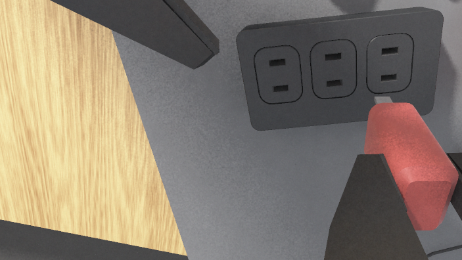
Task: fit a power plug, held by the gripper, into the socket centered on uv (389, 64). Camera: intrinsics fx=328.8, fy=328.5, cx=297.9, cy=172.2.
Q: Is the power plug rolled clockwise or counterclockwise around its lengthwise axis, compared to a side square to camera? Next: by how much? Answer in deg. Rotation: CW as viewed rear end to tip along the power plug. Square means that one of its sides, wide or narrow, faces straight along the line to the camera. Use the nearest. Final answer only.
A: Clockwise, 29°

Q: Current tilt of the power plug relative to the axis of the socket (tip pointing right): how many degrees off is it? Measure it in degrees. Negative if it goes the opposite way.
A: +1

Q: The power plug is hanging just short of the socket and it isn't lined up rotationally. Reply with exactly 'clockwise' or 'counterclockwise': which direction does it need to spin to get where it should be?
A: counterclockwise

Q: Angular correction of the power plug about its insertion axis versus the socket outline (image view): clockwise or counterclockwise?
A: counterclockwise

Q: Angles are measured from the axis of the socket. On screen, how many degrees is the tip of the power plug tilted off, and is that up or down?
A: 6°, up

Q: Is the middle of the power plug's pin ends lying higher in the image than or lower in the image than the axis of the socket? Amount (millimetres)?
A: Lower, 13.5 mm

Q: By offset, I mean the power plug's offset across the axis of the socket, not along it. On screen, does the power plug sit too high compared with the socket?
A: No

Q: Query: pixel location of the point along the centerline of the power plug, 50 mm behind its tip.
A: [412, 182]

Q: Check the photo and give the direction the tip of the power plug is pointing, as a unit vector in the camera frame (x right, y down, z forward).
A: [0.00, -0.59, 0.81]

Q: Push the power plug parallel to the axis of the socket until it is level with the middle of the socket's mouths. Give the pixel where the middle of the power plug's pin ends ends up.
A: [366, 92]
